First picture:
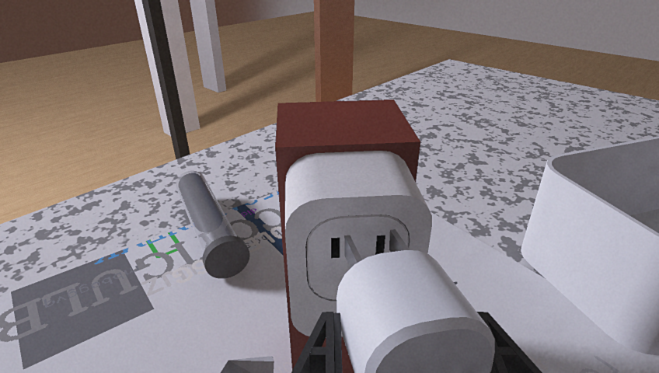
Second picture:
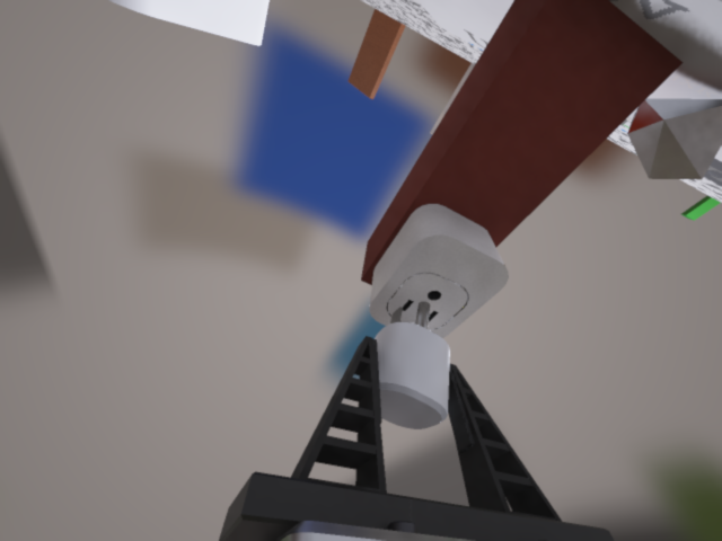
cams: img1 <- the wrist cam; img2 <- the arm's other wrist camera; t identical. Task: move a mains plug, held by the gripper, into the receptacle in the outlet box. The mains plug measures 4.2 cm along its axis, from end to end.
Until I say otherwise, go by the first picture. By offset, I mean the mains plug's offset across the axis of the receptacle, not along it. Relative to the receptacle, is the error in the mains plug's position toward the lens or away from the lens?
Toward the lens
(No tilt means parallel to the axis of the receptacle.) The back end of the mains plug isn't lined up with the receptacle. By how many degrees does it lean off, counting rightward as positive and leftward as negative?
+8°
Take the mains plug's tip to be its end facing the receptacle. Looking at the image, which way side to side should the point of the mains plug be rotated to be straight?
Right
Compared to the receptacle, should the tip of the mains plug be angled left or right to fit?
Right.
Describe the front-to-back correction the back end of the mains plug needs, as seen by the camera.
Leaning away from the camera
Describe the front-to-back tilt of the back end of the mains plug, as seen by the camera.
Leaning toward the camera
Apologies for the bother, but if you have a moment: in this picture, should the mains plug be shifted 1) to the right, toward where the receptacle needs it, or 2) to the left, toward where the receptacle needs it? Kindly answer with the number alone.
2
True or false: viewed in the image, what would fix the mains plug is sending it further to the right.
False
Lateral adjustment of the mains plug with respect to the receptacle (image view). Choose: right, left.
Left
